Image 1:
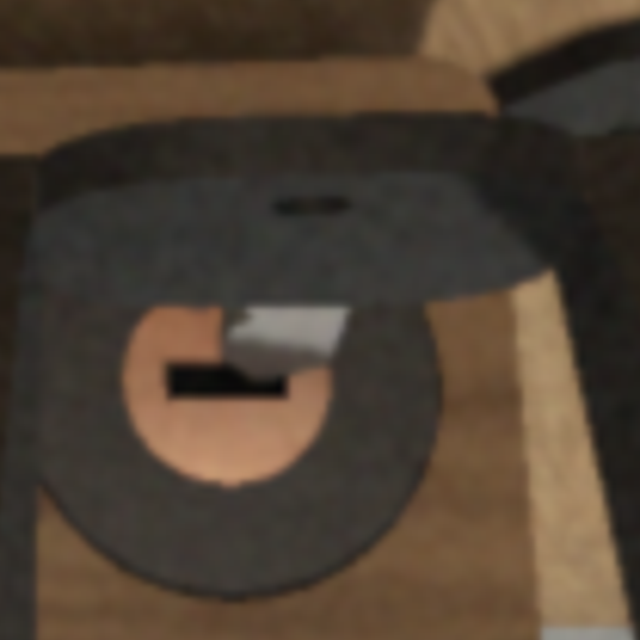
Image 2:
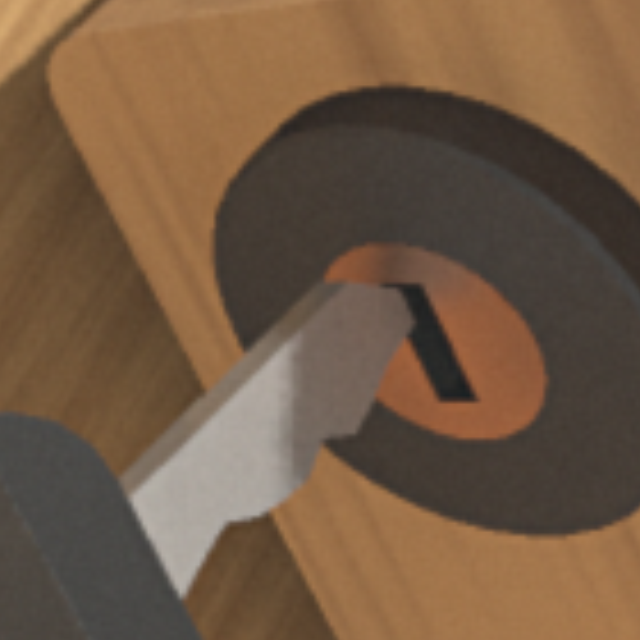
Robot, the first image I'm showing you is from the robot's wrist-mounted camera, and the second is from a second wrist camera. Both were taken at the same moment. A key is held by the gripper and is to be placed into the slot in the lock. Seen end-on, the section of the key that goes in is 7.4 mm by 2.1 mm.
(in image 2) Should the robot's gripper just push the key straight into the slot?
Not yet. Swing the key's tail end 3 degrees right, pivoting on its tip. Move the key 2.8 mm right and 0.7 mm away from the camera. Then push it straight in.
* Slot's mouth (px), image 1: (226, 379)
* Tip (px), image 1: (266, 361)
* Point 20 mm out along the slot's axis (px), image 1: (230, 327)
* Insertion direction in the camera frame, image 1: [0.13, 0.30, 0.94]
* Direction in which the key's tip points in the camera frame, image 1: [0.11, 0.35, 0.93]
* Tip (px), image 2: (392, 306)
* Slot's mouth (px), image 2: (430, 342)
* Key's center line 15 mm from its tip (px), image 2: (228, 471)
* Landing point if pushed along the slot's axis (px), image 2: (394, 303)
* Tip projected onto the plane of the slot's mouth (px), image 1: (265, 362)
